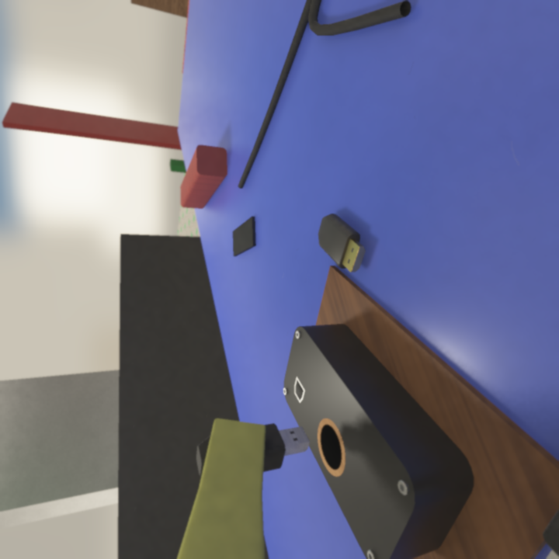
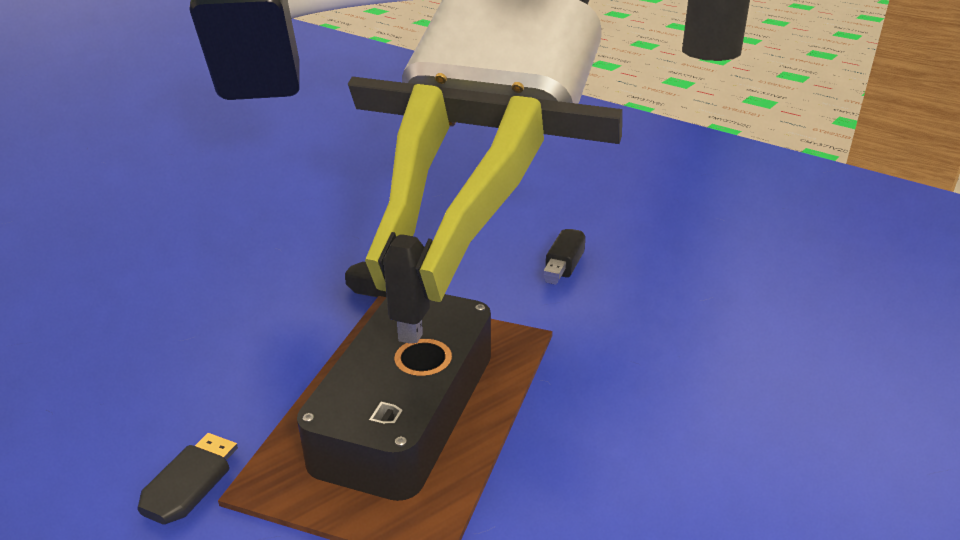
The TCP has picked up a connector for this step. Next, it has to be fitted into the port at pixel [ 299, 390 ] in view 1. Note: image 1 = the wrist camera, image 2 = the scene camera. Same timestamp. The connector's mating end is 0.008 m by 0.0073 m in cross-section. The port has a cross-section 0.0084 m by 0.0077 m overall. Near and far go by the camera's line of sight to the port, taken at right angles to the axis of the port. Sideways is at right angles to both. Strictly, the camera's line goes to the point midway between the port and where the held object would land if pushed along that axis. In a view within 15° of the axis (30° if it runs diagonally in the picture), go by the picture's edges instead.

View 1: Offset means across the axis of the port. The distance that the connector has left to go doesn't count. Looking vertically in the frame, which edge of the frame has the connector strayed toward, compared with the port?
The bottom edge

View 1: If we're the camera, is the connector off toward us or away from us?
toward us

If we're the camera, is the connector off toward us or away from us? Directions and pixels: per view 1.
toward us
